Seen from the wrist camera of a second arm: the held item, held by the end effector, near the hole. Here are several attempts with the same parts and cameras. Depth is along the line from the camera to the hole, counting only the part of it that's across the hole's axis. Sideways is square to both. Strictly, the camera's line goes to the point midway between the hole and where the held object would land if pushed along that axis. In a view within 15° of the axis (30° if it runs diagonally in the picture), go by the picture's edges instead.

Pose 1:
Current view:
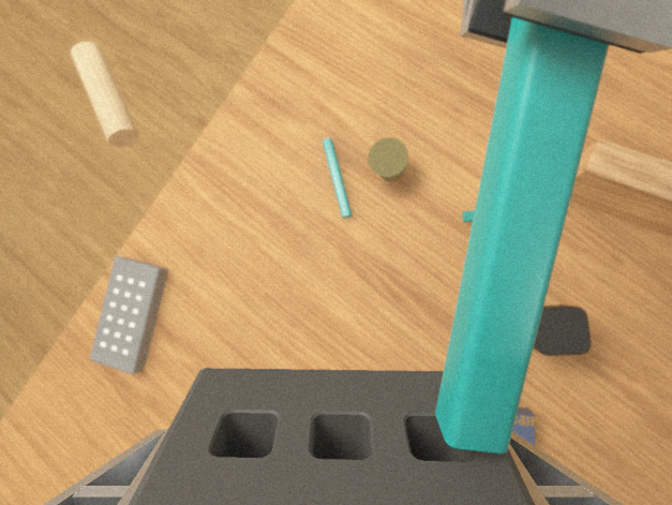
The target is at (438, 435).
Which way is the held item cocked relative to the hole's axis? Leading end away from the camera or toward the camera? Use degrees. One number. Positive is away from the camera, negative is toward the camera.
-8
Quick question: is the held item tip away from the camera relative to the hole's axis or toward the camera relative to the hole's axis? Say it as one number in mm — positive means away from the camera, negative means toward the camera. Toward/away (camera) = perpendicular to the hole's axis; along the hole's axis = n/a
-0.6
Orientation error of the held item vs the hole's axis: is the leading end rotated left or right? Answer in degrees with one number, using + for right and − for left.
-4
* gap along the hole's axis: 2.2 mm

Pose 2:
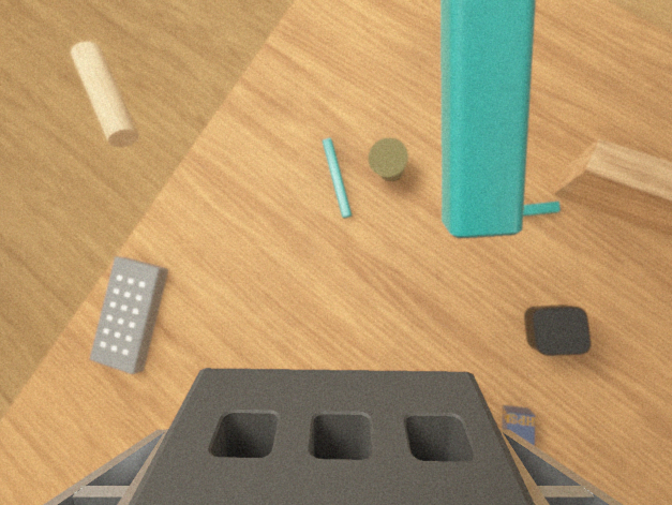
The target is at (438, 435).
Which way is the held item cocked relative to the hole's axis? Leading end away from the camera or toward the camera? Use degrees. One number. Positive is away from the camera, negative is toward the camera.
0
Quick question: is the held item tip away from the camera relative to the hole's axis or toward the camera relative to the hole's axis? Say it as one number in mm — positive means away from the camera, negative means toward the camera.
3.4
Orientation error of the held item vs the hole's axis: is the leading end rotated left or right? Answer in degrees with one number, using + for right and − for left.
6
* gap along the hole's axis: 28.8 mm

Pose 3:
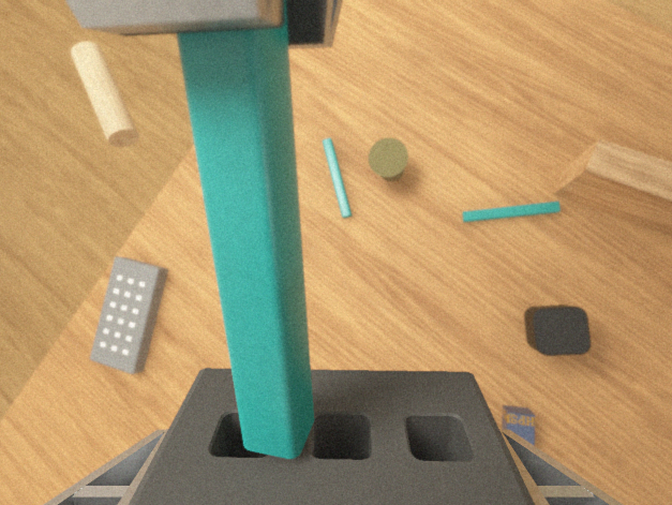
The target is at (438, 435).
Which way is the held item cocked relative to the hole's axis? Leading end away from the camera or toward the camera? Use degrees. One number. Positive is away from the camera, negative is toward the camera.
3
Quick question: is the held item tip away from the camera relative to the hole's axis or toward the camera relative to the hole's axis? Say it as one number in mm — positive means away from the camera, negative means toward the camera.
-2.4
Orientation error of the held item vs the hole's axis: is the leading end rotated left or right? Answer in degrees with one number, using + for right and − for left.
2
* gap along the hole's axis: 1.0 mm

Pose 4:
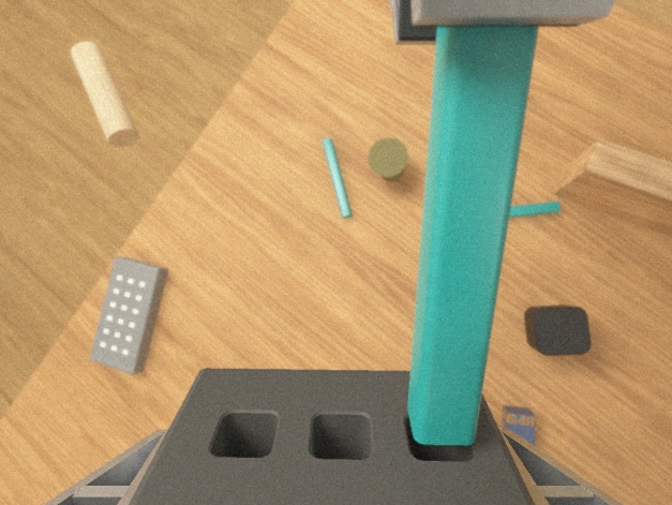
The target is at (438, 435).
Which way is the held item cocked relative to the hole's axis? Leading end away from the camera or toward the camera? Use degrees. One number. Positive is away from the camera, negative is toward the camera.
0
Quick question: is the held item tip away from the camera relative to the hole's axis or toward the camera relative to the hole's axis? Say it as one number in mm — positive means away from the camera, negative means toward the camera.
0.0
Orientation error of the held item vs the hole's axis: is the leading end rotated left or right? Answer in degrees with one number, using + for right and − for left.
0
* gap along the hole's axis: 1.8 mm

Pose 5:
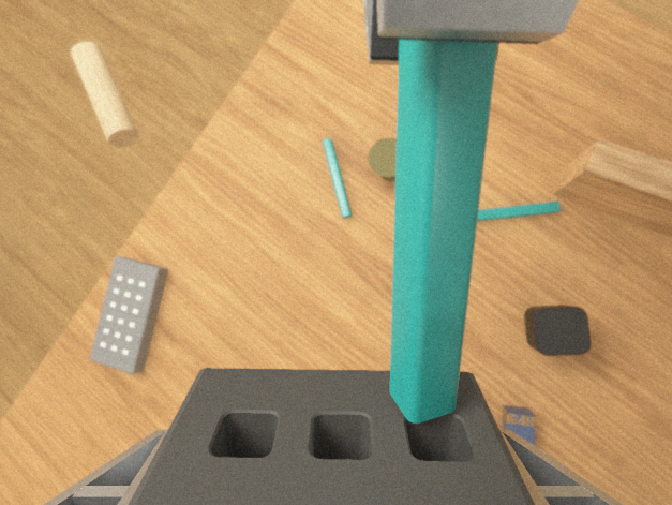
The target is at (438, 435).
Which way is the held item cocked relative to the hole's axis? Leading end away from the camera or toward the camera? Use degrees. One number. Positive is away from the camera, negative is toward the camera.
4
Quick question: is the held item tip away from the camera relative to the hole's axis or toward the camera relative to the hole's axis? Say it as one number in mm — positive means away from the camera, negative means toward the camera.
5.7
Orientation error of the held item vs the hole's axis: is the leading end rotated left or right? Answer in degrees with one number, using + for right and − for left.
1
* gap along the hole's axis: 0.5 mm

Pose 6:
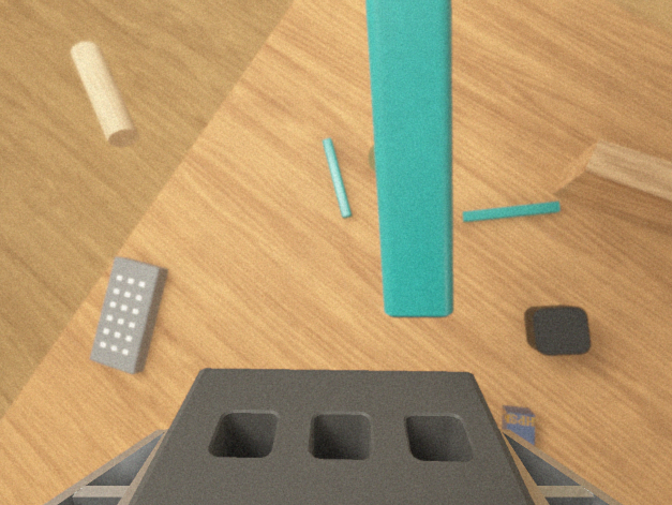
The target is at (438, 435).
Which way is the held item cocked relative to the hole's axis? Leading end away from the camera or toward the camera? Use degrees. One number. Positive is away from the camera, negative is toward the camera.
-2
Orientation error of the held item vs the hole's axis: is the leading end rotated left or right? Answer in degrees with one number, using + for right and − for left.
6
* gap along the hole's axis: 19.8 mm

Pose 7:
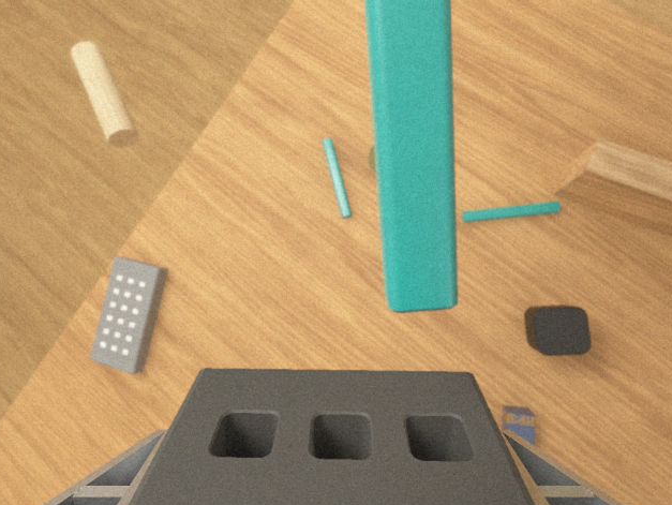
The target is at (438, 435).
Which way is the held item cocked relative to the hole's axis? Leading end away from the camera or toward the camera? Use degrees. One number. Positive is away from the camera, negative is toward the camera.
-5
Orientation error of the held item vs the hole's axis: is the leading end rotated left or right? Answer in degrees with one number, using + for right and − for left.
7
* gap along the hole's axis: 20.5 mm
